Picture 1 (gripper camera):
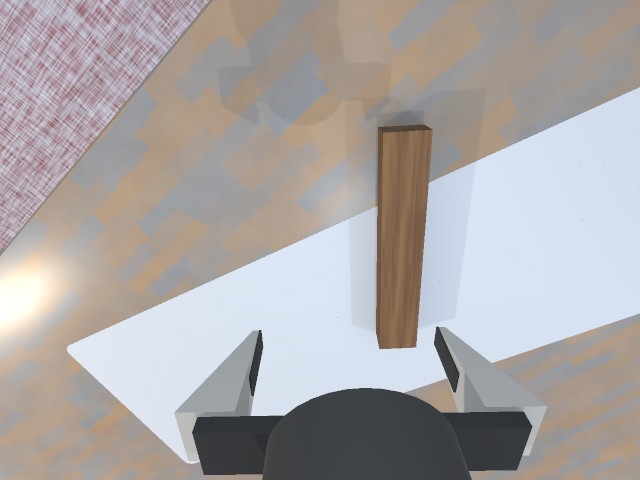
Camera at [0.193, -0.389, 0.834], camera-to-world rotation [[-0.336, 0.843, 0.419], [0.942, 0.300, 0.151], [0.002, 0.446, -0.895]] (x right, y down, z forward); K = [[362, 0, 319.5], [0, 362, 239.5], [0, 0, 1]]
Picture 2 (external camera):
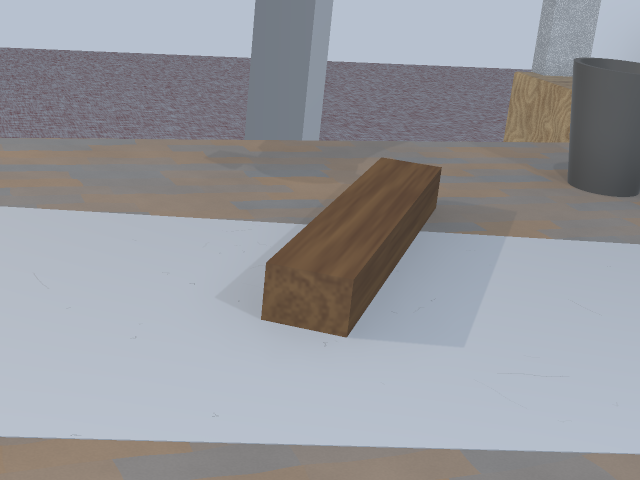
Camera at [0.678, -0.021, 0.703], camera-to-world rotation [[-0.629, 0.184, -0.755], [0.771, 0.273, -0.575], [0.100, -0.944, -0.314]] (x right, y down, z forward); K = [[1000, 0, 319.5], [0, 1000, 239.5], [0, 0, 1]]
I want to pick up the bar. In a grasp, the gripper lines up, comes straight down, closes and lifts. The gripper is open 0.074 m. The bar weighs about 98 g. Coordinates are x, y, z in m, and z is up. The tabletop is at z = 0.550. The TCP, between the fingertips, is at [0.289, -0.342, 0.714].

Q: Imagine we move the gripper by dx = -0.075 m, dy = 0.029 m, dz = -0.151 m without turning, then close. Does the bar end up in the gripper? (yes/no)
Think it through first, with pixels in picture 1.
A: Open fingertips: [357, 131] and [459, 128]
Their height above the table: 0.013 m
Way in: clear.
The fingers overlap it by 0.011 m from their tips.
Width at the pads: 0.033 m
Once gripped, the pads press on it head-on.
Weight: about 98 g
Center of mass: [399, 249], 0.099 m horizontally from the middle of where it's gripped
The pads can hold that.
Answer: yes

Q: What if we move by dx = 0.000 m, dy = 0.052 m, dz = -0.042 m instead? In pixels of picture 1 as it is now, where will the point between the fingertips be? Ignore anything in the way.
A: [429, 308]

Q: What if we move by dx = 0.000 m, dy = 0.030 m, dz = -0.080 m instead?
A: [382, 263]

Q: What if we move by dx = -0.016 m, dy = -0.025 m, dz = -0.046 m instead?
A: [308, 240]

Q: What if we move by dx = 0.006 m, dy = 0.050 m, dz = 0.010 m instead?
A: [452, 392]

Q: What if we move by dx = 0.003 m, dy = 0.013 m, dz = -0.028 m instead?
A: [366, 308]

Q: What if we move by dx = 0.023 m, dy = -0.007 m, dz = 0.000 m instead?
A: [315, 369]

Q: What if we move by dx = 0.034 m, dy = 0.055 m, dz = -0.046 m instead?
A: [406, 349]
